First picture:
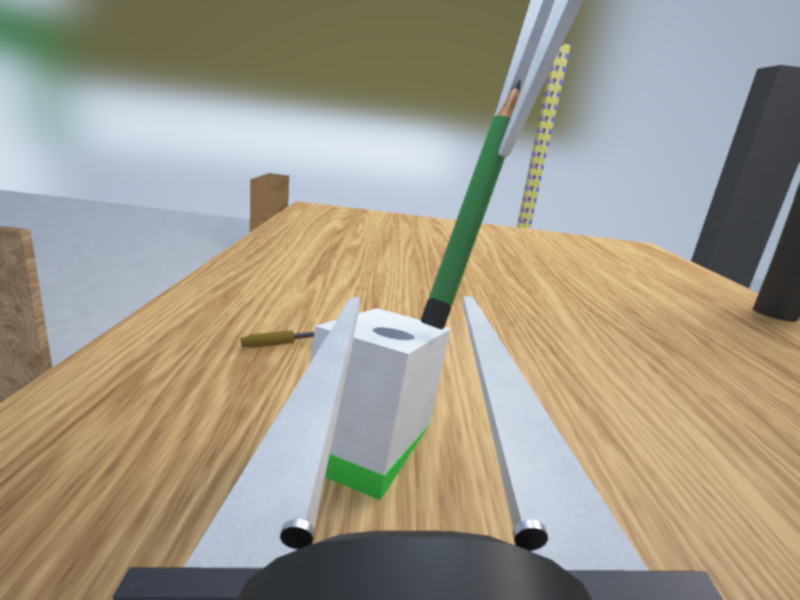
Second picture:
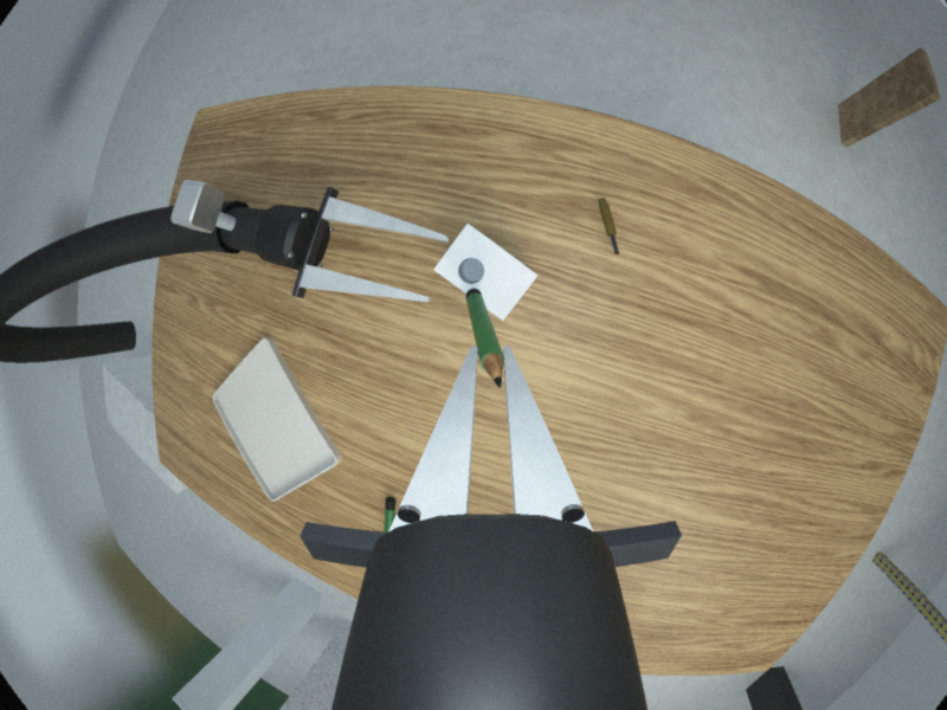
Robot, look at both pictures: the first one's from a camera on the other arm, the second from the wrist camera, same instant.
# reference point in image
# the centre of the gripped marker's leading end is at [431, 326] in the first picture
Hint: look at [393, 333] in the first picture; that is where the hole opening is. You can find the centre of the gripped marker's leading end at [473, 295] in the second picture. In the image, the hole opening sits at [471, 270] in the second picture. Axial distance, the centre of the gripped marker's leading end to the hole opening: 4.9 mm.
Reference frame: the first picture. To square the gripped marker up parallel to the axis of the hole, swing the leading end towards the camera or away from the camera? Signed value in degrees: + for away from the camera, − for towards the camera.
+12.6
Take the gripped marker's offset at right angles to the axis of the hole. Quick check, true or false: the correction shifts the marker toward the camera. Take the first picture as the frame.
True
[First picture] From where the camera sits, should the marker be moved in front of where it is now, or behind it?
in front
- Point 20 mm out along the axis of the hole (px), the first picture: [401, 290]
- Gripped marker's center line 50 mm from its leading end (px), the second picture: [480, 320]
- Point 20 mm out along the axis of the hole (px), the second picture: [469, 271]
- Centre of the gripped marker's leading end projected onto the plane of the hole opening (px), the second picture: [474, 294]
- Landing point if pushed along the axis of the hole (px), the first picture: [429, 336]
